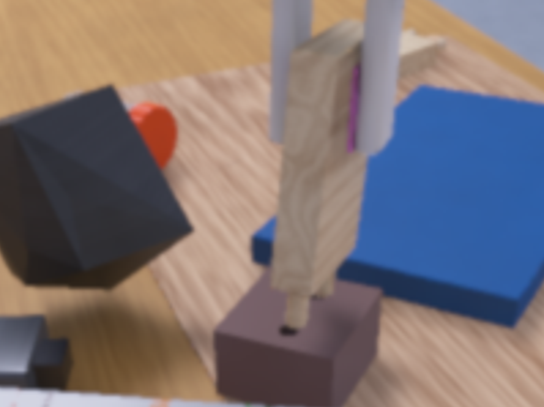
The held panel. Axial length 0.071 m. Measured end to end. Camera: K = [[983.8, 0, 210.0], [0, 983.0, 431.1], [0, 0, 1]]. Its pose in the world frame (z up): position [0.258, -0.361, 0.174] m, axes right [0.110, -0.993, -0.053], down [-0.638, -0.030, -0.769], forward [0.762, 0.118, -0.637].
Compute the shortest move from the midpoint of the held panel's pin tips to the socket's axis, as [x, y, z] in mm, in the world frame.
[7.2, 1.9, 0.0]
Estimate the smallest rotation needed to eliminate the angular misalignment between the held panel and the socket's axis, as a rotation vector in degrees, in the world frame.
[-5, -5, 0]
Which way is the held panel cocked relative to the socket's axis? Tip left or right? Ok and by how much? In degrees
left, 5°
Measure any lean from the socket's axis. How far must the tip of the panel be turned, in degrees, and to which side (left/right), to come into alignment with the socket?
5 degrees, right
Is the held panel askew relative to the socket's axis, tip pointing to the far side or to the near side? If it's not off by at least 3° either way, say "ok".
near side
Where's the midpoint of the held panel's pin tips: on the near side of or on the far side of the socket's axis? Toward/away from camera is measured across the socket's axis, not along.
near side
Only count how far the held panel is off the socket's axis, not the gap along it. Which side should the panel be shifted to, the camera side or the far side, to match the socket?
The far side, 7 mm.
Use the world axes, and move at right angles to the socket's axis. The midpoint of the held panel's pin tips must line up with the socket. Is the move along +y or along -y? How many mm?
+y, 2 mm
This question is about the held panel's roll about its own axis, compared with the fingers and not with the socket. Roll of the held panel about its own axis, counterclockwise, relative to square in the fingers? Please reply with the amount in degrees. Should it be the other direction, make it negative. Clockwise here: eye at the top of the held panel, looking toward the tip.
-4
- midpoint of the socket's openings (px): (303, 311)
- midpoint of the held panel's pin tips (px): (309, 308)
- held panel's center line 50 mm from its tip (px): (330, 126)
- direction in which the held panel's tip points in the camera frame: [-0.04, 0.81, 0.58]
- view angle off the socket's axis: 57°
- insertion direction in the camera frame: [0.05, 0.77, 0.64]
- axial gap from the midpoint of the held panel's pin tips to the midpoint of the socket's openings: 6 mm
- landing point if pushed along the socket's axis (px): (309, 326)
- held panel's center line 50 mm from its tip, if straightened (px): (311, 131)
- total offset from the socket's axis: 7 mm
